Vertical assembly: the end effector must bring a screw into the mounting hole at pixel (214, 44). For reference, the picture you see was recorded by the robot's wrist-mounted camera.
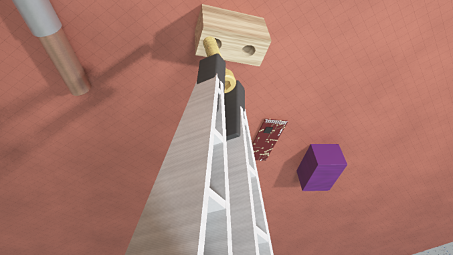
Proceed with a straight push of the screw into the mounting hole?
Not yet. Swing the screw's rear end 8.0° to the left, pivoting on its leading end. Shift the screw 3.1 mm to the right and 8.4 mm further from the camera. Then slide it straight in.

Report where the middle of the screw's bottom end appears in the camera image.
(209, 41)

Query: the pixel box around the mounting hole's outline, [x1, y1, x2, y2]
[207, 38, 221, 50]

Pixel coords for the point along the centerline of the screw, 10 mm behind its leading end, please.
(212, 50)

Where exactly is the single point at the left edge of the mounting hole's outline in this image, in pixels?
(207, 45)

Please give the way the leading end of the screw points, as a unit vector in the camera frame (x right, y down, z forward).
[-0.26, -0.64, 0.72]

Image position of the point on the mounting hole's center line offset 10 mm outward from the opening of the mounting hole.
(215, 53)

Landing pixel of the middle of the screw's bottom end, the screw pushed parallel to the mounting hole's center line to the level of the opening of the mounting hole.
(208, 33)

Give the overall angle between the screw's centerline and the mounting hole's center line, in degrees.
8.1
